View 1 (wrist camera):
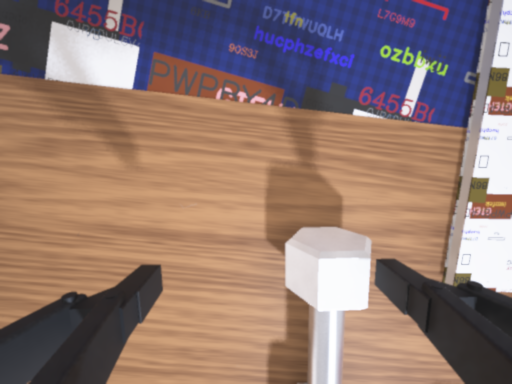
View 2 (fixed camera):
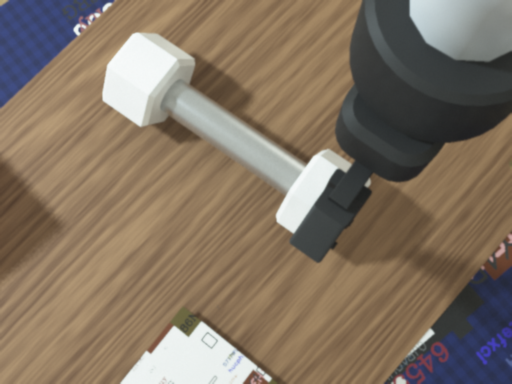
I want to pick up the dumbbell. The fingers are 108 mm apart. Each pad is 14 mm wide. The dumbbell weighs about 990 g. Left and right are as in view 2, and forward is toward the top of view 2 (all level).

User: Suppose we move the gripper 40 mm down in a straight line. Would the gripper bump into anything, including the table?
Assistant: Yes
